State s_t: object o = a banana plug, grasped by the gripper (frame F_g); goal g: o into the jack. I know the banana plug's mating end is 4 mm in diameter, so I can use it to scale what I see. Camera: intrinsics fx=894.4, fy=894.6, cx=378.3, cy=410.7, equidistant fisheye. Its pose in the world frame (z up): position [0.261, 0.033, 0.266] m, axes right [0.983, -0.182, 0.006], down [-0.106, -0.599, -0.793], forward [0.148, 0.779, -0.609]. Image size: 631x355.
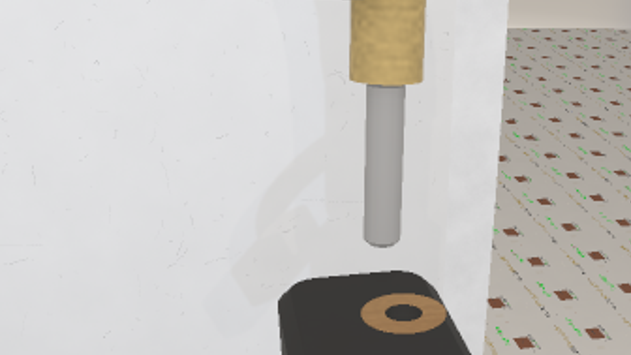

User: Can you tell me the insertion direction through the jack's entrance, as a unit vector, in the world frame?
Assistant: [0.01, -0.06, -1.00]
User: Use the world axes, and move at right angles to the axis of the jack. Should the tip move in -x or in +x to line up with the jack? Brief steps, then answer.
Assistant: Move right ≈ 2.4 mm, along [0.98, -0.19, 0.02]
Move away from the camera ≈ 1.0 mm, along [0.19, 0.98, -0.06]
x: 2.4 × 0.98 + 1.0 × 0.19 = 2.5 mm
Final answer: +x
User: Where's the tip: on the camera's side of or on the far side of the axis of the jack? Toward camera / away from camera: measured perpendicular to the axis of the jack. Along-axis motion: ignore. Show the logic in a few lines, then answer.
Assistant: Tip at [381, 243], jack at [403, 312]
Gap along the axis ≈ 9.1 mm
Pushed straight in, it lands at [382, 316]
Its miss has a component of 3.9 px towards the camera
Scale that way ≈ 4.09 px/mm
Offset = 3.9 / 4.09 = 1.0 mm
Final answer: camera's side
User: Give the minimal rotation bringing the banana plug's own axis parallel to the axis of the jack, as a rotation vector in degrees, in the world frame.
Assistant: [4, -3, 0]
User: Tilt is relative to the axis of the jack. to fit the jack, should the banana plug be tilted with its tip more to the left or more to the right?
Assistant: right
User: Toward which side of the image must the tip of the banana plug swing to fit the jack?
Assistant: Right
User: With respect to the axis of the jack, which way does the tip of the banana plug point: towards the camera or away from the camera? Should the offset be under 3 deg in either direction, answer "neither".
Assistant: towards
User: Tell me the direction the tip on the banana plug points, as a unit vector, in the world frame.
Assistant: [-0.04, -0.13, -0.99]
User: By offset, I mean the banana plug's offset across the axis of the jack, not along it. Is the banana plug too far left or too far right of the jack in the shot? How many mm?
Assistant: Left, 2.4 mm
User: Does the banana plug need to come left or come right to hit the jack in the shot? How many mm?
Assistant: Right, 2.4 mm
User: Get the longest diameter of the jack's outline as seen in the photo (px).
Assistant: 38 px
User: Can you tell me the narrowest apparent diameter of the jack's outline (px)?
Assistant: 17 px
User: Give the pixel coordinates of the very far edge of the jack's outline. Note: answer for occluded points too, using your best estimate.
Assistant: [403, 304]
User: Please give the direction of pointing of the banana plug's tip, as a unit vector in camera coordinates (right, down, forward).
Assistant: [-0.02, 0.87, 0.50]
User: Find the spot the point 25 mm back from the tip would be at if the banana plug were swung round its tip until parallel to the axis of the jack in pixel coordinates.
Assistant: [379, 14]
